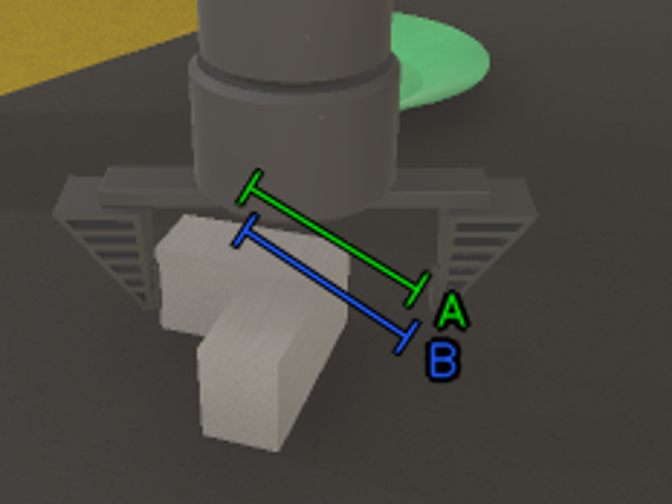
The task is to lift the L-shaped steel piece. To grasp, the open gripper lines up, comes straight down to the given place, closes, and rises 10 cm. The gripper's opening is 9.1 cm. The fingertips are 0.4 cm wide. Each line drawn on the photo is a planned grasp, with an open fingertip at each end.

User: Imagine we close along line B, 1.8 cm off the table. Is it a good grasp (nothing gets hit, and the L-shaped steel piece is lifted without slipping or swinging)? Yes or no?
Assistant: No
